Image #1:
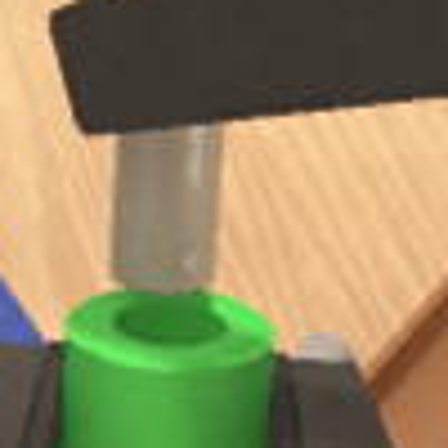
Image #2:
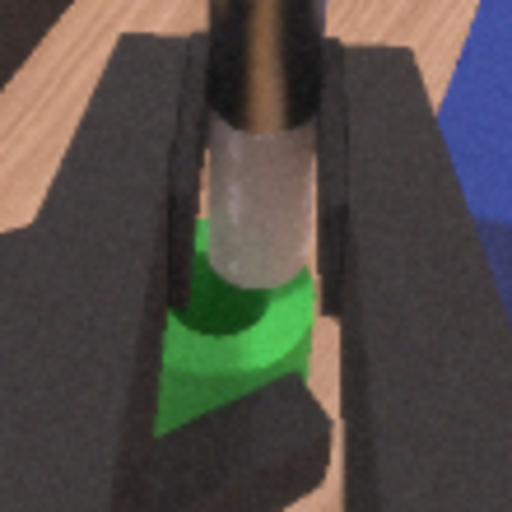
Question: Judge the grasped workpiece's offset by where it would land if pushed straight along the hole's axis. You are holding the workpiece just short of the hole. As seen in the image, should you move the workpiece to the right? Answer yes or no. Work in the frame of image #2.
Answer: No
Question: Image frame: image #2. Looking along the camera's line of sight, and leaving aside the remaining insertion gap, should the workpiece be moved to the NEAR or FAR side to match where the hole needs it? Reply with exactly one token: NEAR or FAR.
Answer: NEAR
